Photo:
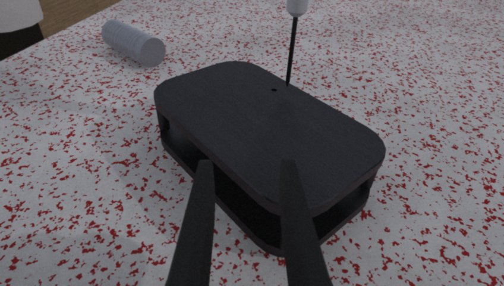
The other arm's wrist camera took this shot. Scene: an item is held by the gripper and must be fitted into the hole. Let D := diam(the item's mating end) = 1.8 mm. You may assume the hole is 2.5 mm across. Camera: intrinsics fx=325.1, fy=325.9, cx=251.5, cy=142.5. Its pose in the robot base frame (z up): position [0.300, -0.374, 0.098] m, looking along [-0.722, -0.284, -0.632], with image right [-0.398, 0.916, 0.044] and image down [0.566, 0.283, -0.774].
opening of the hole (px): (274, 90)
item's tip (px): (286, 87)
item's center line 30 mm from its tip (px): (295, 15)
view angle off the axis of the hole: 60°
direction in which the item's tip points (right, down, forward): [-0.04, 0.77, 0.64]
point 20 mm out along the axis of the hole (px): (278, 46)
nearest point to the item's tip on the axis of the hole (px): (274, 83)
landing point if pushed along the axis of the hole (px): (286, 93)
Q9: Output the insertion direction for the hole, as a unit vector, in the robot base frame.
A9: [0.00, 0.00, -1.00]
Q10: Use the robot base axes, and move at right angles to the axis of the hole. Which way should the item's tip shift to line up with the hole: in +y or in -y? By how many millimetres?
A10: -y, 5.9 mm
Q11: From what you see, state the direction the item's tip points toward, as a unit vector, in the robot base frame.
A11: [-0.01, 0.00, -1.00]
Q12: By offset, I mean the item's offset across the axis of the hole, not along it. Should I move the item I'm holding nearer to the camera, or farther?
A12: I should move it farther.
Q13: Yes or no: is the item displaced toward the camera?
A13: Yes
